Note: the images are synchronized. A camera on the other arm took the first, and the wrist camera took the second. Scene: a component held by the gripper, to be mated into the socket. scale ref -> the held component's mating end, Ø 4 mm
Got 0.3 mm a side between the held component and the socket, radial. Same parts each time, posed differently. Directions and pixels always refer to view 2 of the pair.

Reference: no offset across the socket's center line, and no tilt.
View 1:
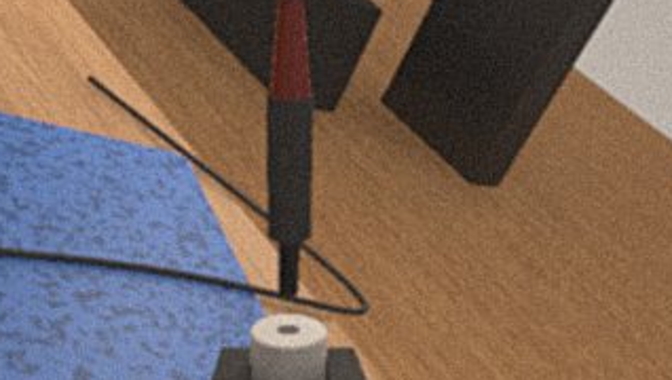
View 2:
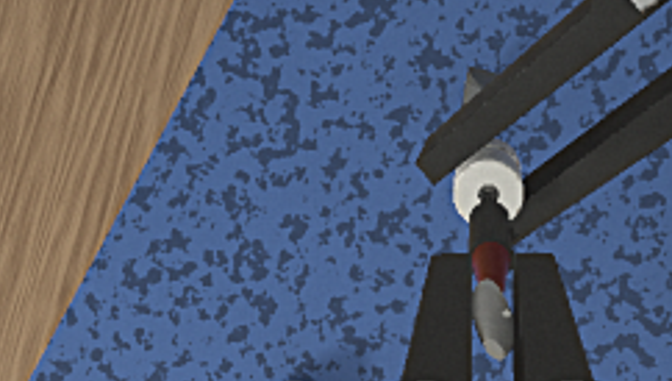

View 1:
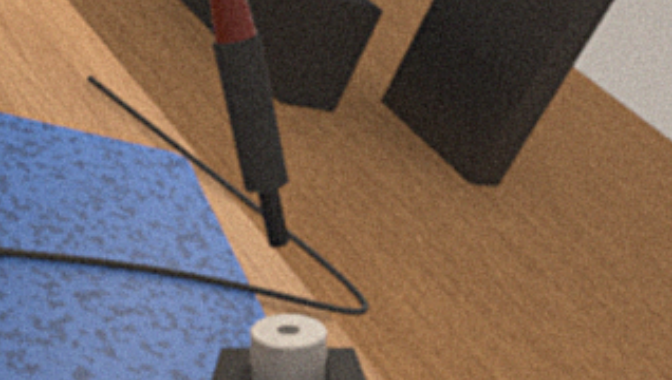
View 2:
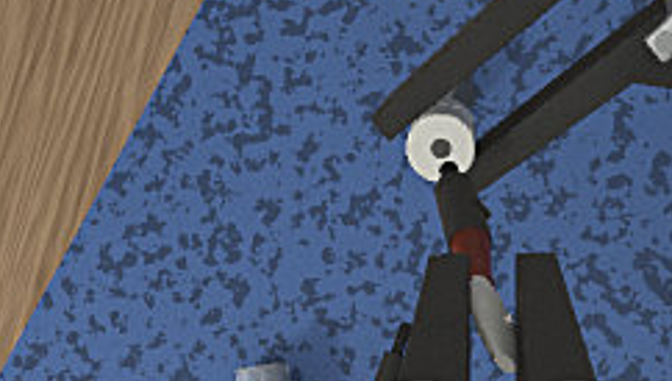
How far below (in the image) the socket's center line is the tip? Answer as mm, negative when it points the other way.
1
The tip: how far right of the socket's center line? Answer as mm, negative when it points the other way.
2
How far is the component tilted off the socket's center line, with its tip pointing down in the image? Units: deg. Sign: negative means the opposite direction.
-9
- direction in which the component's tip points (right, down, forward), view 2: [-0.11, -0.46, 0.88]
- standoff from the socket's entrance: 18 mm

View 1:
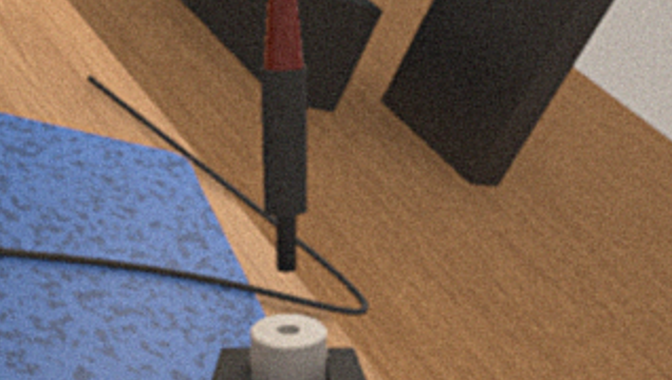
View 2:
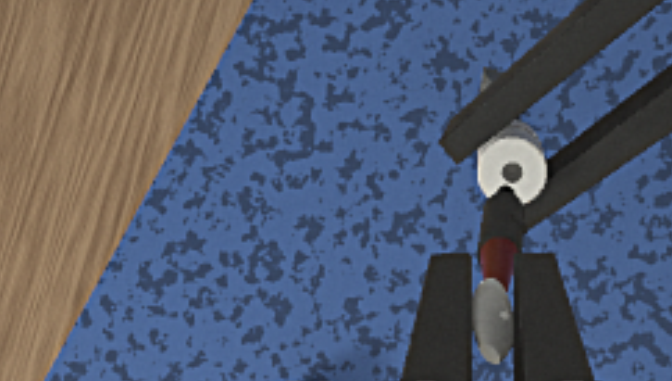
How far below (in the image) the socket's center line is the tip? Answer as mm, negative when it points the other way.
2
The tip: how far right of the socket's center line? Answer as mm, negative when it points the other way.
-2
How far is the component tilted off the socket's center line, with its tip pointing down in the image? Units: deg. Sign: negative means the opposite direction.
-4
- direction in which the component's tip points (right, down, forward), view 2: [0.07, -0.38, 0.92]
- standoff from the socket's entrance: 11 mm
